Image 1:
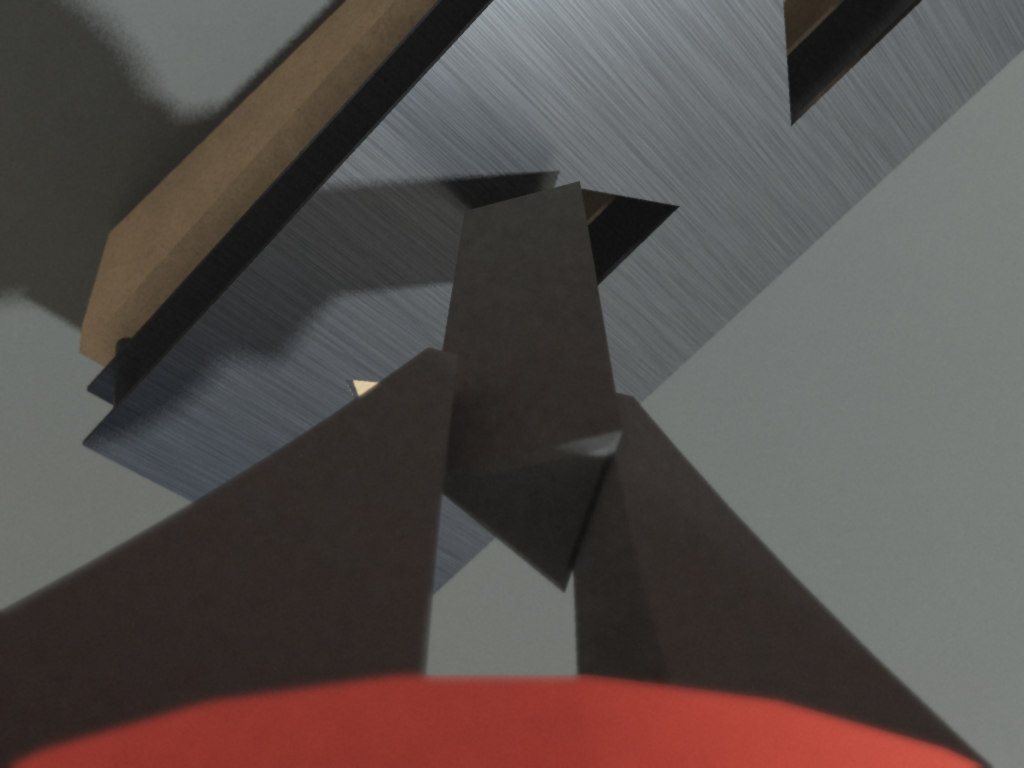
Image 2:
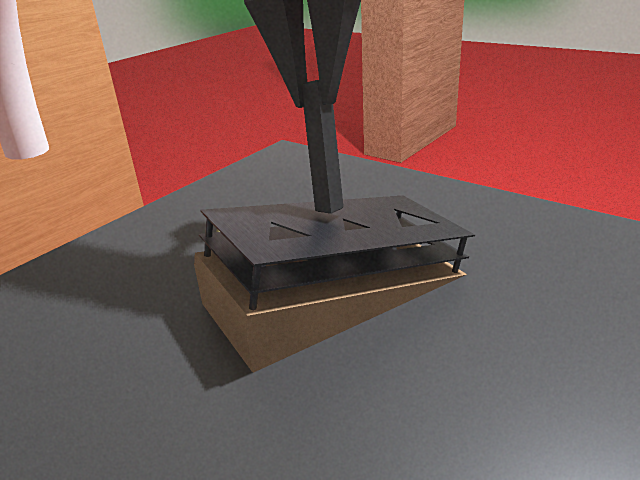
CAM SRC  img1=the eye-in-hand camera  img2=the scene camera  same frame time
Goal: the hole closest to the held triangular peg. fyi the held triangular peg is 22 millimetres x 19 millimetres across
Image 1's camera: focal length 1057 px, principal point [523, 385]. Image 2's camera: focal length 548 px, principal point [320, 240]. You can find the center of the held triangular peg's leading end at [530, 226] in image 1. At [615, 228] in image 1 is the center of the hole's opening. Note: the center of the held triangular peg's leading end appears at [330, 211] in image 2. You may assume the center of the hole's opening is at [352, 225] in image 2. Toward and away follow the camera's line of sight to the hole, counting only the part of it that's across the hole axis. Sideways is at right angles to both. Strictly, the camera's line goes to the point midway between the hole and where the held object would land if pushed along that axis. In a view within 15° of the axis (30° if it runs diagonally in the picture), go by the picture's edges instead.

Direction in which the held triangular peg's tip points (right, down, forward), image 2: [0.11, 0.97, 0.22]
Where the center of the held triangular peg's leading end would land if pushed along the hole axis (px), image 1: [523, 214]
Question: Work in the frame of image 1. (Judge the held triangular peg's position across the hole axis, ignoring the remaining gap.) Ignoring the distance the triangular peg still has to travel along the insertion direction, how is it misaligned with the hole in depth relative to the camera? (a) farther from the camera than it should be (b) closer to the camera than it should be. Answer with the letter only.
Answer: b
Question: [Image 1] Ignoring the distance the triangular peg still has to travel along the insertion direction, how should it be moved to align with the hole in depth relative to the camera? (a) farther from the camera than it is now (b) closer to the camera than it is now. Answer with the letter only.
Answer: a
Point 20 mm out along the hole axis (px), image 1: [653, 275]
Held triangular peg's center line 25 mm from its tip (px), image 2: [326, 178]
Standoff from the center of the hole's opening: 5.1 mm
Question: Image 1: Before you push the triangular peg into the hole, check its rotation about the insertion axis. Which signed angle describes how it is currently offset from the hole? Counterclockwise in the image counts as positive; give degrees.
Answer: +31°
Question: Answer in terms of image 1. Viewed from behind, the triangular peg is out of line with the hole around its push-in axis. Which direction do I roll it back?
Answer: Clockwise
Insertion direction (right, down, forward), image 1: [-0.28, -0.55, 0.79]
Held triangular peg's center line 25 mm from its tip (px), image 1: [531, 273]
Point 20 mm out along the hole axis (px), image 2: [357, 200]
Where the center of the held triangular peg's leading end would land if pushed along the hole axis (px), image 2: [329, 217]
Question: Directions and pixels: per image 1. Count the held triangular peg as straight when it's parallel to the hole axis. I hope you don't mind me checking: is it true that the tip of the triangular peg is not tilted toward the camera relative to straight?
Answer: Yes
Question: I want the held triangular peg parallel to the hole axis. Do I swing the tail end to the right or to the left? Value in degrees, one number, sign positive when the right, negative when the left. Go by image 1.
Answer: +9
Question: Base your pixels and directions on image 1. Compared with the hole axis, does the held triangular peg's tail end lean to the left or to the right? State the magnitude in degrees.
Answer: 9° left
